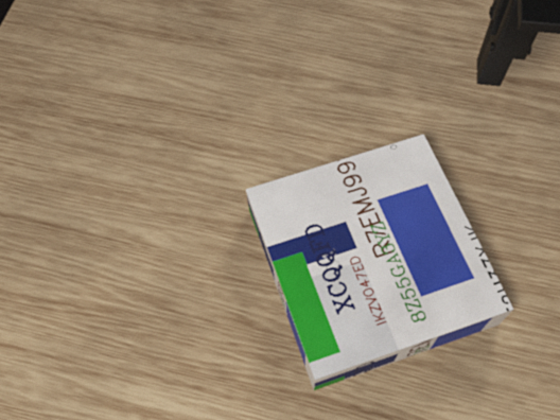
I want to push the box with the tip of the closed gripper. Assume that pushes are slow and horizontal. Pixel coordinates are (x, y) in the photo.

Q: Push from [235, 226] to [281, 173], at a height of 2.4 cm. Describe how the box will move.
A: It slides, and turns clockwise by about 20° (seen from above).
